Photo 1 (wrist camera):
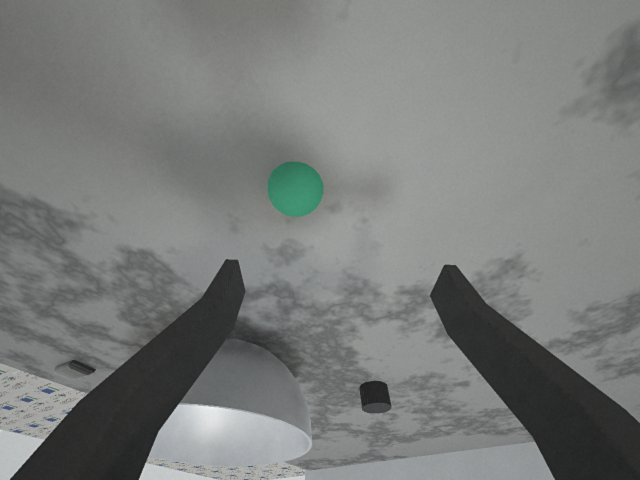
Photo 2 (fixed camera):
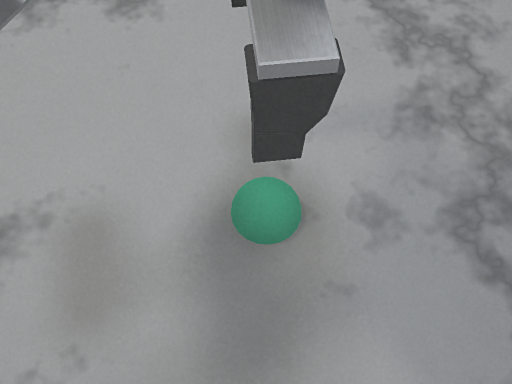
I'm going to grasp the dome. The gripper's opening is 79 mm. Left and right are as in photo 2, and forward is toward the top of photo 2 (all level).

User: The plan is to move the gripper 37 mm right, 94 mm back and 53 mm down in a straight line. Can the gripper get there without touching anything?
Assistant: Yes.
